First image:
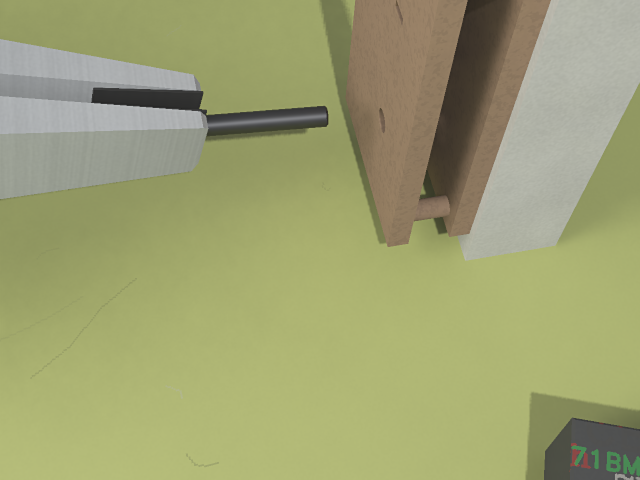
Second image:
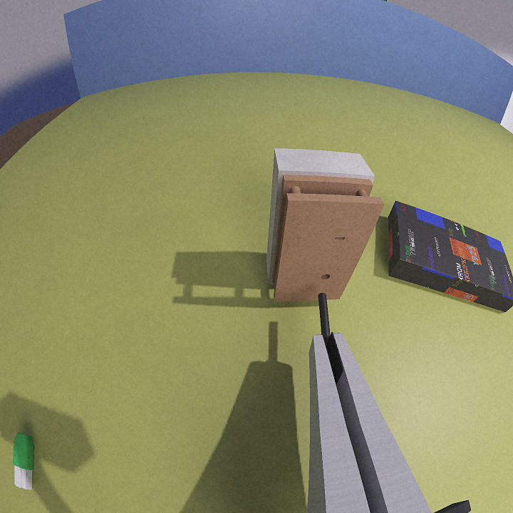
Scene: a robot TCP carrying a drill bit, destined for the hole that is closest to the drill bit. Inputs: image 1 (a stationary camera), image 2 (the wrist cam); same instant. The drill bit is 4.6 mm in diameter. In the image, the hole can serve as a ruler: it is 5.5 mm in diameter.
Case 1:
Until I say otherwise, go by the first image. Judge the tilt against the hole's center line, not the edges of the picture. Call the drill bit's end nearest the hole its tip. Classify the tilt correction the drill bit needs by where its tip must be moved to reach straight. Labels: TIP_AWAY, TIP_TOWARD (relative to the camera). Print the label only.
TIP_AWAY

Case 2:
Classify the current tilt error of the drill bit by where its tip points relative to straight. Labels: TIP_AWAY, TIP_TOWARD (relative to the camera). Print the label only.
TIP_TOWARD

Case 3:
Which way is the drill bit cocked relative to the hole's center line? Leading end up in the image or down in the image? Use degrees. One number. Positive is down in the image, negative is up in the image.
+3

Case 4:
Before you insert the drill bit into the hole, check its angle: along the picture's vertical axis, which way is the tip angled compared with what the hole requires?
Down

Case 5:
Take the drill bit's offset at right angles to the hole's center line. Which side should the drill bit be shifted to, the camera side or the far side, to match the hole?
The camera side, 3 mm.

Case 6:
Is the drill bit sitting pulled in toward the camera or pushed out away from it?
Pushed out away from the camera, 3 mm.

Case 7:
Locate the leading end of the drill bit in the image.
[327, 116]

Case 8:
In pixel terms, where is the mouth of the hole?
[382, 120]

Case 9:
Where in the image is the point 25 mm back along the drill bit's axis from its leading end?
[213, 125]

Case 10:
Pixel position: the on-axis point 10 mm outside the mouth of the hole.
[337, 127]

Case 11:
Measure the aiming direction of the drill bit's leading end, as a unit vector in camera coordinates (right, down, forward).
[0.99, -0.09, 0.10]

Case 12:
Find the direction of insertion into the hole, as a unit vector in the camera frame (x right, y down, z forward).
[0.98, -0.16, 0.14]

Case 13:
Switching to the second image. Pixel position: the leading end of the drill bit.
[322, 294]

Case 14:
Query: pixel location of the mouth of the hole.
[325, 277]

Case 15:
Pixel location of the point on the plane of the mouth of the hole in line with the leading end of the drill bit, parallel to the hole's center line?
[318, 278]

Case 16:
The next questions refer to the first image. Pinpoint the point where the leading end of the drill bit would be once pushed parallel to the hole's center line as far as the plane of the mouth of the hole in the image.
[377, 109]
